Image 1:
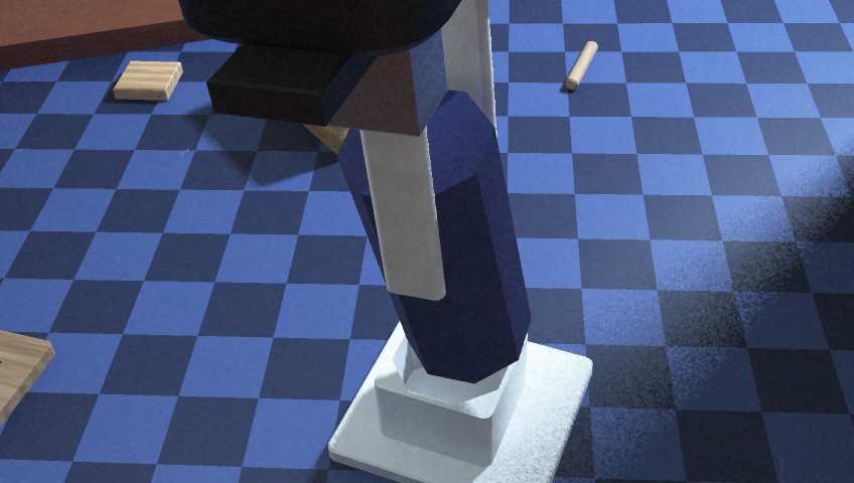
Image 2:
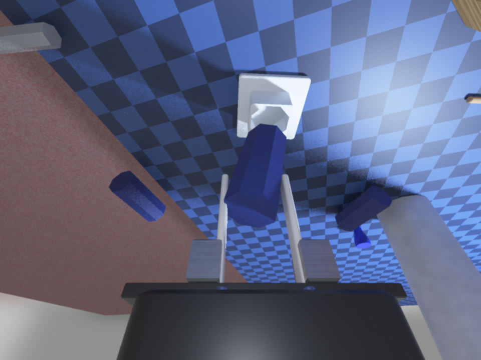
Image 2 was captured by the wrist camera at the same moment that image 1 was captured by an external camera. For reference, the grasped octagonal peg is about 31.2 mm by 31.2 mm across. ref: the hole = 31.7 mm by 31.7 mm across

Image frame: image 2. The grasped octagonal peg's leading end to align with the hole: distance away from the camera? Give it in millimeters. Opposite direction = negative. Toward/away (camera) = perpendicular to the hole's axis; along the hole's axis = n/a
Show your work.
Image 2: tip at (266, 141), hole at (269, 122)
Image 1: tip at (468, 328), hole at (452, 357)
Let g be the gap along the axis, d the offset away from image 2's camera, and s the offset to the right in image 2
s ≈ -4.4 mm
In image 2 it looks 14.1 mm out along the axis: 0.57 g + 0.82 d + 0.02 s = 14.1
In image 1 it looks 7.4 mm out along the axis: 0.66 g - 0.11 d + 0.74 s = 7.4
Solving: g = 17.1 mm, d = 5.4 mm
=> -5.4
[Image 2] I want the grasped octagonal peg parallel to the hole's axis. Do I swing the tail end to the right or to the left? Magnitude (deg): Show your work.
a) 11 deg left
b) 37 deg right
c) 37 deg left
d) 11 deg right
Tip at (266, 141)
50 mm back along its center line: (256, 183)
If it were straight, that would be at (272, 188)
The difference has a component of 14.6 px to the left
At about 1.5 px/mm, that's 14.6 / 1.5 = 9.7 mm
Its tail end leans asin(9.7 / 50) = 11° that way, so its tip points to the right
=> d
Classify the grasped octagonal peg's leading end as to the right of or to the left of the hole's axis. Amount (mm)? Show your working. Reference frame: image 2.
Tip at (266, 141), hole at (269, 122)
Gap along the axis ≈ 17.1 mm
Pushed straight in, it lands at (265, 128)
Its miss has a component of 5.1 px to the left
Scale that way ≈ 1.16 px/mm
Offset = 5.1 / 1.16 = 4.4 mm
=> left, 4.4 mm
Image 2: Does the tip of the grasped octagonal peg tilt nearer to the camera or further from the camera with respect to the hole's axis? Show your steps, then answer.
If it were straight, the grasped octagonal peg would be seen about 40° from end-on
It's seen about 34° from end-on
Its tail end leans 40 - 34 = 6° nearer to the camera, so its tip points further from the camera
=> further
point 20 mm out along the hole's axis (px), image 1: (450, 307)
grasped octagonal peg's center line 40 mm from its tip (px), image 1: (442, 238)
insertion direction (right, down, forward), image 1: [0.04, 0.74, 0.67]
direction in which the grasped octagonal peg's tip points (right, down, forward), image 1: [0.18, 0.60, 0.78]
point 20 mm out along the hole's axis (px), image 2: (271, 137)
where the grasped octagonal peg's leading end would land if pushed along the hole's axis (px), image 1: (469, 370)
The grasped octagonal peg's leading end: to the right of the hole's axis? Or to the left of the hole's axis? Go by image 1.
right
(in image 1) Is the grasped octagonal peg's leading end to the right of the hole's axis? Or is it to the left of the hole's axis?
right
